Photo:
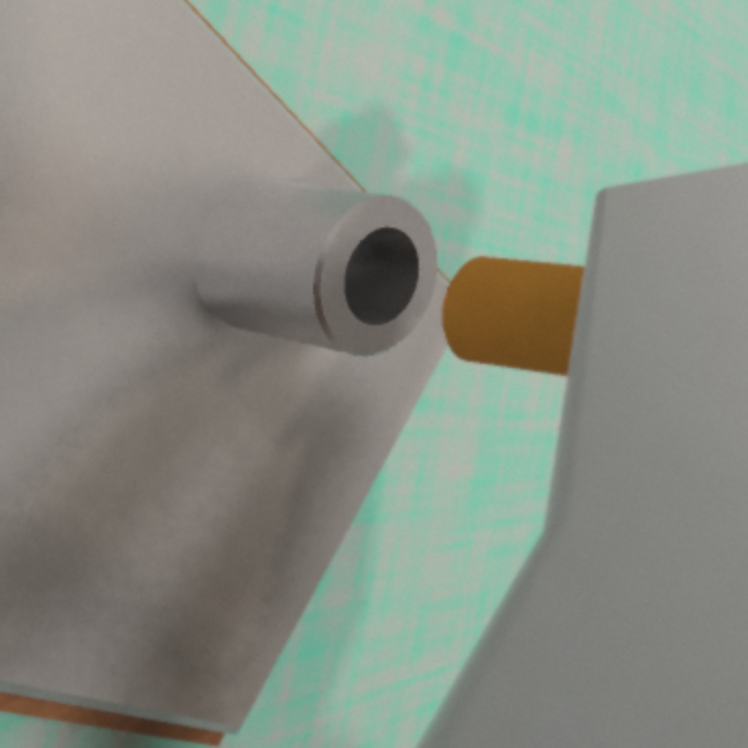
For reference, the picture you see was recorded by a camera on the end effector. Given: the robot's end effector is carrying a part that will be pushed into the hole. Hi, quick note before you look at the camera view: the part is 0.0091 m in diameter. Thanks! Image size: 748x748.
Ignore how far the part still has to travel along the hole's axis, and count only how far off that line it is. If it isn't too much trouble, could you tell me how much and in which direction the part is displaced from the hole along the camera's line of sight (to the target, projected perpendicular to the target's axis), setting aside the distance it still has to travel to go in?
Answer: 3.0 mm toward the camera
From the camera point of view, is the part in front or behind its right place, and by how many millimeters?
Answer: In front, 3.0 mm
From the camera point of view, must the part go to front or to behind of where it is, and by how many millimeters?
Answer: To behind, 3.0 mm
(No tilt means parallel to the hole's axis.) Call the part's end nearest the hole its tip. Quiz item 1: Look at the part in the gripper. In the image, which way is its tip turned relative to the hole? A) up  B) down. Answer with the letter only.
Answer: B
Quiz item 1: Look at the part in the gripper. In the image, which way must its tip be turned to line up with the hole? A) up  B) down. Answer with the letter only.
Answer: A
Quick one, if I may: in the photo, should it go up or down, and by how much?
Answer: Up, 1.4 mm
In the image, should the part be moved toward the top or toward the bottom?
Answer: Top
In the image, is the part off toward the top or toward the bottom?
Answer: Bottom
